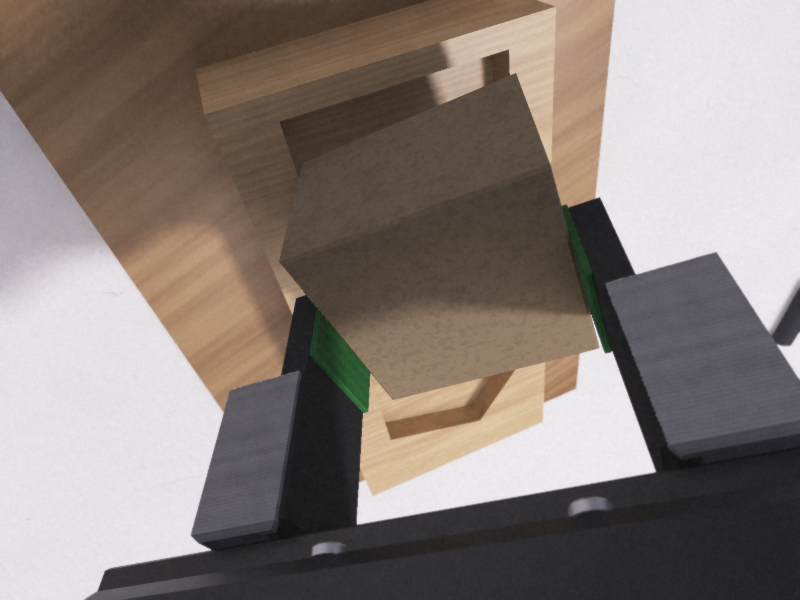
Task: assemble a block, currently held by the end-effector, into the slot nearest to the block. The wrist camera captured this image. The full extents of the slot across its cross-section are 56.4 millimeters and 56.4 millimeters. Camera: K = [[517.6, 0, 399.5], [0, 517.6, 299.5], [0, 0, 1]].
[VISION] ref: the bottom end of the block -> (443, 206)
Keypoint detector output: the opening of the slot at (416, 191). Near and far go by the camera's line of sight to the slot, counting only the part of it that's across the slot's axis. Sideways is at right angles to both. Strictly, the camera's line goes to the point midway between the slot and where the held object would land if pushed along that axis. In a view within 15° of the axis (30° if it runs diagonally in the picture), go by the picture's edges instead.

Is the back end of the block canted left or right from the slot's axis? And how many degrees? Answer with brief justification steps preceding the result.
Leading end at (443, 206)
30 mm back along its center line: (451, 291)
If it were straight, that would be at (501, 274)
The difference has a component of 49.7 px left
At about 4.86 px/mm, that's 49.7 / 4.86 = 10.2 mm
Its back end leans asin(10.2 / 30) = 20° that way, so its leading end points right
So: left, 20°

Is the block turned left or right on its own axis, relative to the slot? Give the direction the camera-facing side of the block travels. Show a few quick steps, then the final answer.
Across its leading end, its midline runs from (356, 237) to (540, 171)
Matched to the slot, that would run from (347, 218) to (543, 193)
So it's rolled about 15° left
So: left

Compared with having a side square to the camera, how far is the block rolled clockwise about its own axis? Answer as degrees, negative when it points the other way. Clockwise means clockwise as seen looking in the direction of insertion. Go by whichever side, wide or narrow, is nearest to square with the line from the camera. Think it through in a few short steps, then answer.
Across its leading end, its midline runs from (356, 237) to (540, 171)
Square to the camera, that would run from (347, 217) to (543, 194)
So it's rolled about 16° counterclockwise
So: -16

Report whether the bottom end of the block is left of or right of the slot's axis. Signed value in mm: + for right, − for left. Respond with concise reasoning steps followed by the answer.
Leading end at (443, 206), slot at (416, 191)
Gap along the axis ≈ 11.2 mm
Pushed straight in, it lands at (426, 186)
Its miss has a component of 10.4 px right
Scale that way ≈ 3.84 px/mm
Offset = 10.4 / 3.84 = 2.7 mm
So: 2.7

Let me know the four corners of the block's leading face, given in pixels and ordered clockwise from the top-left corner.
(307, 162), (513, 75), (561, 244), (394, 296)

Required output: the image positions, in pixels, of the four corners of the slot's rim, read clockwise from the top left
(279, 121), (509, 49), (514, 240), (342, 305)

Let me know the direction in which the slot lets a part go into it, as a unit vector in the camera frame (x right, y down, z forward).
[-0.34, -0.60, 0.73]

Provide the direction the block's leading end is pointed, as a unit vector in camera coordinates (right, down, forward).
[0.00, -0.72, 0.69]
